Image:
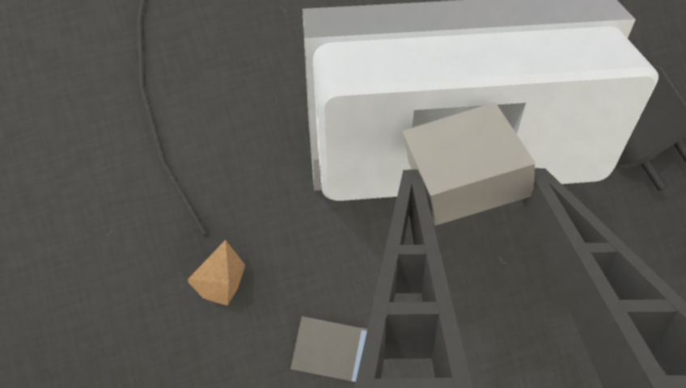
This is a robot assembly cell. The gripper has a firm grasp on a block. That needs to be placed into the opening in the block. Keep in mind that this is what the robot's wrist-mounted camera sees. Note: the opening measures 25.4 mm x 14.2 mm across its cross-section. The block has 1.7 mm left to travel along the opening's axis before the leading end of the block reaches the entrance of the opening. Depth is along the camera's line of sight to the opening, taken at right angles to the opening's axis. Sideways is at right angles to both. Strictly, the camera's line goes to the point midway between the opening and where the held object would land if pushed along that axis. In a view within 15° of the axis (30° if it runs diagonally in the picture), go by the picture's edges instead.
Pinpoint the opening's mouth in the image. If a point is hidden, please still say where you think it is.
(465, 131)
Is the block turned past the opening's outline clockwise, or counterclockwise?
counterclockwise
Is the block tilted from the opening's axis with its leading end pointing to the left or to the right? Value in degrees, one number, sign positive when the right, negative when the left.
-5
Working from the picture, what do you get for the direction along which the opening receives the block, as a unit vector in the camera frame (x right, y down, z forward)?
[-0.09, -0.72, 0.69]
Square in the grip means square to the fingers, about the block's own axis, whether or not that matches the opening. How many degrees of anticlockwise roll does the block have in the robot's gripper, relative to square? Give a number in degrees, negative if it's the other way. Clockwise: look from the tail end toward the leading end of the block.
13
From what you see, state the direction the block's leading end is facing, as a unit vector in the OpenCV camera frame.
[-0.19, -0.70, 0.68]
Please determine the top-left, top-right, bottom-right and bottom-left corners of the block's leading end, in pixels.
(402, 130), (494, 101), (495, 134), (408, 161)
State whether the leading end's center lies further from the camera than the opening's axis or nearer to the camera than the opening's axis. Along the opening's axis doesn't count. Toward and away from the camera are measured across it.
Nearer
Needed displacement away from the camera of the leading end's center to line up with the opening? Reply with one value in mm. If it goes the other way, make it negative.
2.9
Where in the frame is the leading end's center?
(450, 132)
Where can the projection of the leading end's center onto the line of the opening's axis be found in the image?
(467, 135)
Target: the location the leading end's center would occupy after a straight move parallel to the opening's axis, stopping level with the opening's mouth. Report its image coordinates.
(448, 127)
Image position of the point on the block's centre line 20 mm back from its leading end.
(482, 194)
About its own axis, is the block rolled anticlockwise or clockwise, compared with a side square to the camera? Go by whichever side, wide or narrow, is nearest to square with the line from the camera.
Clockwise
